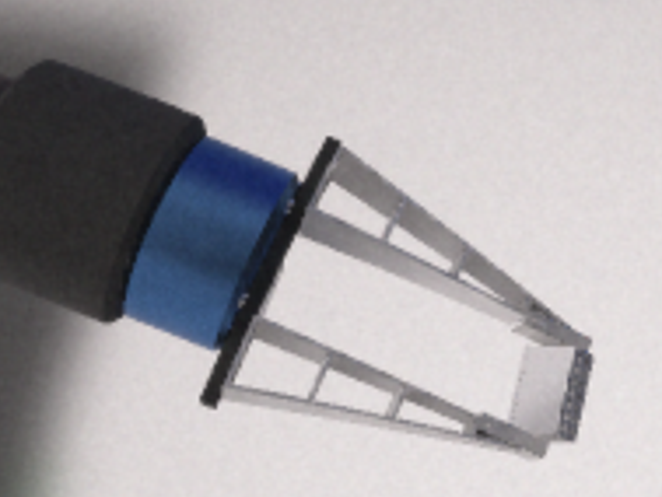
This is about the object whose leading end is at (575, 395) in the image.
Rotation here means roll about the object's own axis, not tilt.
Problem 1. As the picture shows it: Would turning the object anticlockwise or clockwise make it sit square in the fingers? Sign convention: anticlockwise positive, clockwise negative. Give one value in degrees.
-9
